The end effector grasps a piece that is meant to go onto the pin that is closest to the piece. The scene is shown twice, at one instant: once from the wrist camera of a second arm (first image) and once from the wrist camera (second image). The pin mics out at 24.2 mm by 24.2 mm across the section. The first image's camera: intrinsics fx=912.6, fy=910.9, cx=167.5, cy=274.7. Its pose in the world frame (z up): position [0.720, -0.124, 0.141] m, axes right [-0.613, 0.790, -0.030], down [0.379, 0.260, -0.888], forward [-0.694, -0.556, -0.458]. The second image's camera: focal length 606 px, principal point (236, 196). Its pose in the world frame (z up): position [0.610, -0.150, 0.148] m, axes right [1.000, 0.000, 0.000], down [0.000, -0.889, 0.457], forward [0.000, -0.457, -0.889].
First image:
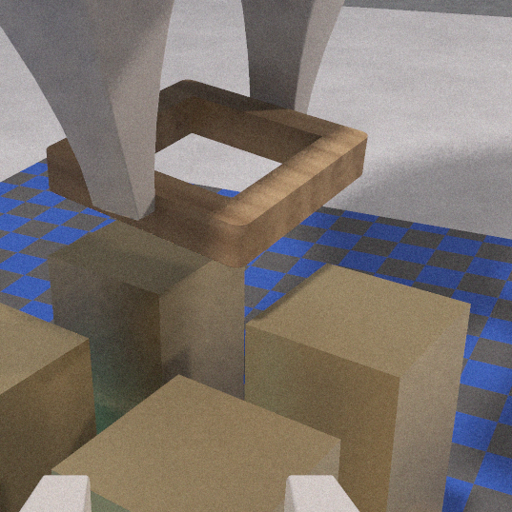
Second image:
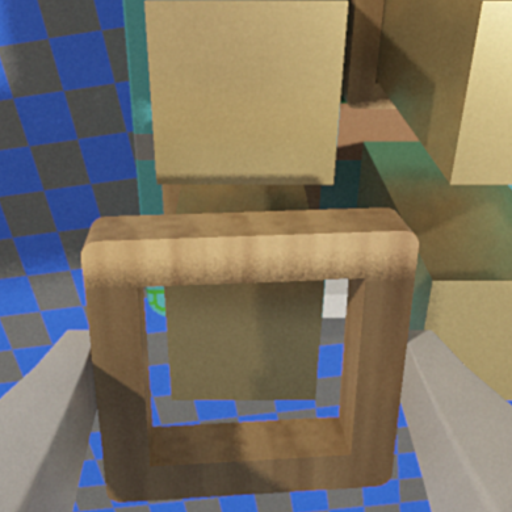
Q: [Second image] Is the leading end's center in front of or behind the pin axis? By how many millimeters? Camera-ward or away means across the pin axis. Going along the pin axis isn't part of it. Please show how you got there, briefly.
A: The second image: leading end at (246, 342), pin at (243, 343)
The first image: leading end at (208, 181), pin at (147, 247)
Let g be the gap along the axis, d the offset away from the second image's camera, and s the offset to the right in the second image
s ≈ 0.4 mm
In the second image it looks -0.1 mm out along the axis: 0.65 g + 0.76 d = -0.1
In the first image it looks 10.0 mm across the axis (right is positive): -0.78 d - 0.63 s = 10.0
Solving: g = 15.2 mm, d = -13.1 mm
So: in front, 13.1 mm
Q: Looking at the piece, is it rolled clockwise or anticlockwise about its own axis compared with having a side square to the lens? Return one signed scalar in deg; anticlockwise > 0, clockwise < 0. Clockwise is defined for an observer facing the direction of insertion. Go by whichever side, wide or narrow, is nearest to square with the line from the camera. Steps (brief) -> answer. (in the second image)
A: Across its leading end, its midline runs from (102, 349) to (386, 336)
Square to the camera, that would run from (105, 365) to (387, 320)
So it's rolled about 7° clockwise
So: -7
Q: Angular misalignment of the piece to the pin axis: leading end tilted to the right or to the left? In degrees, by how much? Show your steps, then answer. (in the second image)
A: Leading end at (246, 342)
10 mm back along its center line: (254, 395)
If it were straight, that would be at (248, 402)
The difference has a component of 6.7 px to the right
At about 8.98 px/mm, that's 6.7 / 8.98 = 0.7 mm
Its rear end leans asin(0.7 / 10) = 4° that way, so its leading end points to the left
So: left, 4°
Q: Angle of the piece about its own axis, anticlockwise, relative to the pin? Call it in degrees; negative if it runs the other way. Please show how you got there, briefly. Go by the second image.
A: Across its leading end, its midline runs from (102, 349) to (386, 336)
Matched to the pin, that would run from (102, 349) to (386, 336)
So it's rolled about 0°
So: 0
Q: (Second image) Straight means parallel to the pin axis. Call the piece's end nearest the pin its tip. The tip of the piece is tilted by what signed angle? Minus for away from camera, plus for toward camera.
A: -6°
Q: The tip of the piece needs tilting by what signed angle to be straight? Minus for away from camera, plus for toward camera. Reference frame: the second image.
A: +6°
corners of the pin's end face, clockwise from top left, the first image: (47, 255), (137, 209), (245, 239), (158, 294)
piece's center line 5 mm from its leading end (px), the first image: (209, 152)
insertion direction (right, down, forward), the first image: [0.03, 0.89, 0.46]
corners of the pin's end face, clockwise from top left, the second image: (163, 280), (325, 280), (315, 400), (171, 400)
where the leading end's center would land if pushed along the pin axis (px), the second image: (245, 274)
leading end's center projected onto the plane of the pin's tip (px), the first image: (209, 267)
